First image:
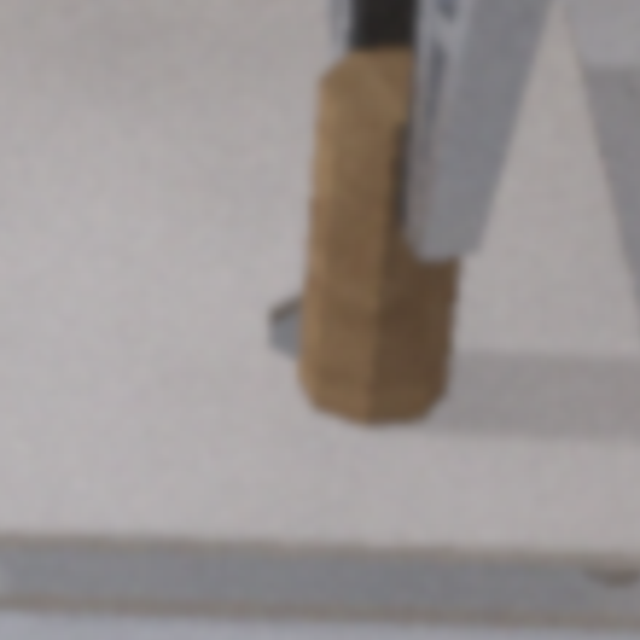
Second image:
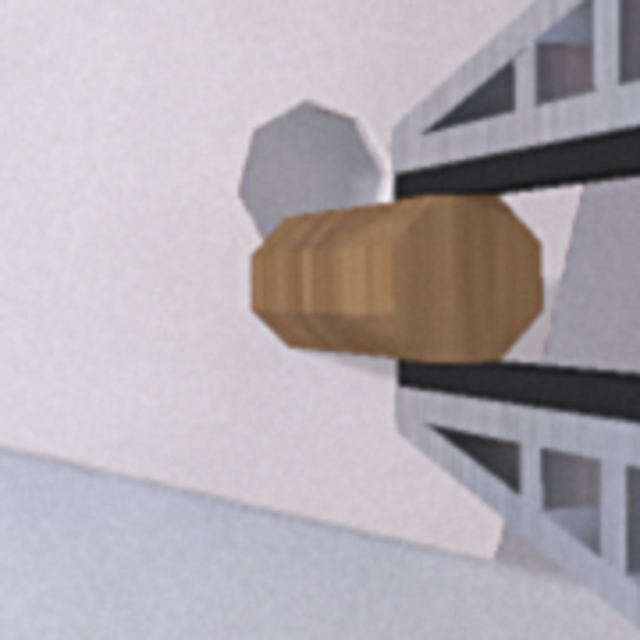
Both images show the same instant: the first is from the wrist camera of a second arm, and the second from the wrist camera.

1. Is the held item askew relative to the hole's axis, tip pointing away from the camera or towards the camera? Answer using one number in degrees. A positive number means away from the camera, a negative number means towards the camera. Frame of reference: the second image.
0

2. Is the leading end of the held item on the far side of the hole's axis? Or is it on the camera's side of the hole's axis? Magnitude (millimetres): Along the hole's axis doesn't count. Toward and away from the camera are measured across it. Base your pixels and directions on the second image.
camera's side, 1.5 mm

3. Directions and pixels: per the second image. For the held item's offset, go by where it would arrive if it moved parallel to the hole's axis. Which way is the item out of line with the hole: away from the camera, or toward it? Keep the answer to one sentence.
It is out of line toward the camera.
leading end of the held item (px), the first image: (372, 385)
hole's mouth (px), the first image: (348, 329)
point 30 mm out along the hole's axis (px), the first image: (375, 11)
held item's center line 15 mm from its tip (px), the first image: (386, 229)
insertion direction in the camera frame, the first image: [-0.09, 0.85, 0.52]
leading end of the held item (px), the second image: (312, 281)
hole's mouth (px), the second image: (317, 183)
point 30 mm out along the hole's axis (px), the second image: (490, 149)
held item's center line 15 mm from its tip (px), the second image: (386, 280)
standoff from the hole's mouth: 0.2 mm
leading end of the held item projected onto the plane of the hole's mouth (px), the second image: (311, 281)
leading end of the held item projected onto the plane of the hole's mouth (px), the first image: (372, 387)
